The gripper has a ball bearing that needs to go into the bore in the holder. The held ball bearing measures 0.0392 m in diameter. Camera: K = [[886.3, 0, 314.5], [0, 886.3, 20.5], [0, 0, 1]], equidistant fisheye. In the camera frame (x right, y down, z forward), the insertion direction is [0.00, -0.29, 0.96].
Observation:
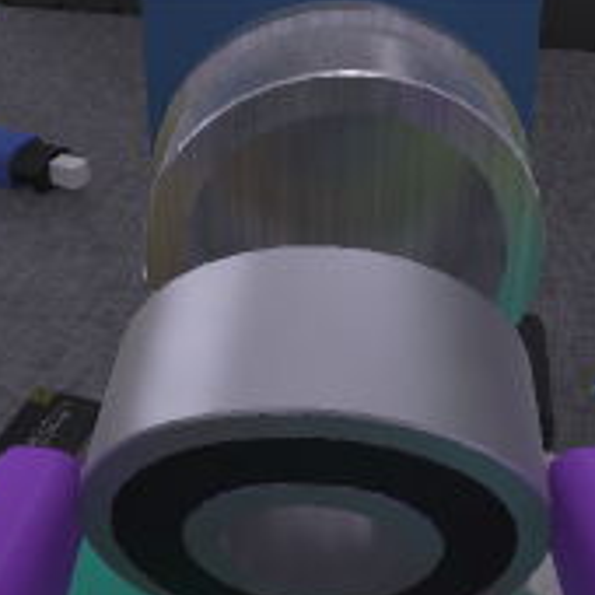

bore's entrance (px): x=345, y=263
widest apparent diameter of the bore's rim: 325 px
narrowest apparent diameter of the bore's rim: 272 px
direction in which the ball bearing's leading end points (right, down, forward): [0.06, -0.45, 0.89]
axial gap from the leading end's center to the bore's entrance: 27.9 mm
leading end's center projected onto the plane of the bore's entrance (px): x=321, y=248
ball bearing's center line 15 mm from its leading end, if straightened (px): x=324, y=515
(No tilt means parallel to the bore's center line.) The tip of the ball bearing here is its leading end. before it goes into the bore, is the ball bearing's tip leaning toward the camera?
yes
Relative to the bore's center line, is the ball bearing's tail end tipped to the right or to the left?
left
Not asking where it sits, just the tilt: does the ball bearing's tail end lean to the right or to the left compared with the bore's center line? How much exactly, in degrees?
left, 4°
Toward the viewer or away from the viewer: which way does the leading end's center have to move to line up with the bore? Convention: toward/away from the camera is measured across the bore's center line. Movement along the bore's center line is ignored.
away
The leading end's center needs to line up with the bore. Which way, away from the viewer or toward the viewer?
away
